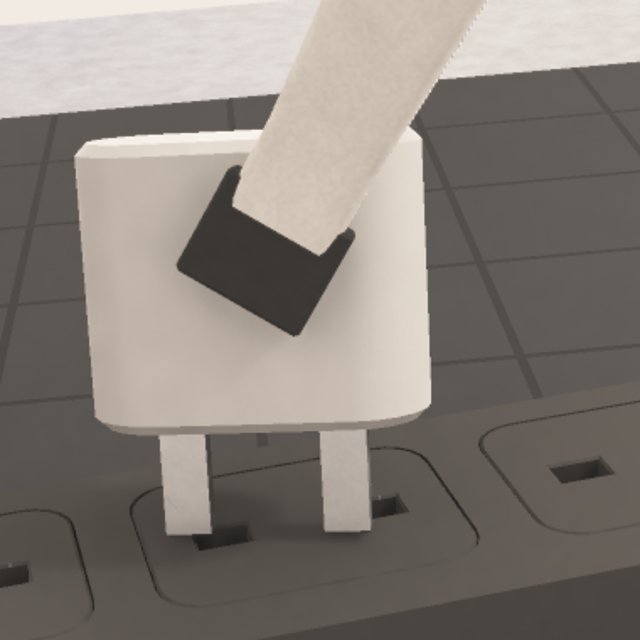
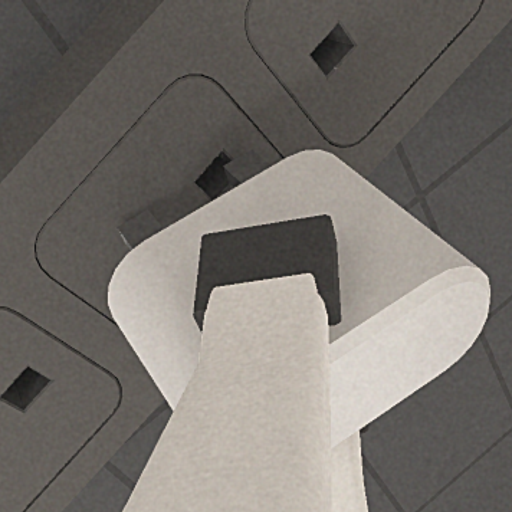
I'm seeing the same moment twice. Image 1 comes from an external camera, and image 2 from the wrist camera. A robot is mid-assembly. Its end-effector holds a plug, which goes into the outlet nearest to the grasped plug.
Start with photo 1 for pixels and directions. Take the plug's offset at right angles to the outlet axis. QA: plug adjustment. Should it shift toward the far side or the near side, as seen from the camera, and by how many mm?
Far side, 3 mm

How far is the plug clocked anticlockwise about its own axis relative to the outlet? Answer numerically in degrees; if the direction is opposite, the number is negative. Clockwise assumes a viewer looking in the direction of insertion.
-19

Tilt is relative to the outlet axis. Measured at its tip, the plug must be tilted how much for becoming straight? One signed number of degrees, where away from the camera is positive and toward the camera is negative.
+13°

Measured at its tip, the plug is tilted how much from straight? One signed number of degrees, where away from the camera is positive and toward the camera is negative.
-13°

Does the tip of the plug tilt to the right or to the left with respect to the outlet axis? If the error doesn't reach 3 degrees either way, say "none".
none

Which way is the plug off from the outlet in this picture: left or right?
left
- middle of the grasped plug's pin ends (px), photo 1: (269, 532)
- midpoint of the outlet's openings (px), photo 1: (299, 521)
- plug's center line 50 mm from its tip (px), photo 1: (248, 169)
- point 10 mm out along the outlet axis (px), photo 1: (294, 458)
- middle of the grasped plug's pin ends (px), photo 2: (188, 194)
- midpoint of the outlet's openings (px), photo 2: (178, 221)
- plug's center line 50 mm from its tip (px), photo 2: (345, 364)
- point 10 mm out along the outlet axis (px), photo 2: (198, 239)
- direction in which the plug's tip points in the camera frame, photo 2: [-0.52, -0.59, 0.61]
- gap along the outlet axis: 1 mm
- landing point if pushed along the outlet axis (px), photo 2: (187, 193)
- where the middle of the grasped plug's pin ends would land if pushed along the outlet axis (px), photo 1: (270, 535)

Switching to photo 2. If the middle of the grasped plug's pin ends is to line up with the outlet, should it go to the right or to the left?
left

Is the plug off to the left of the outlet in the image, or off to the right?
It's off to the right.
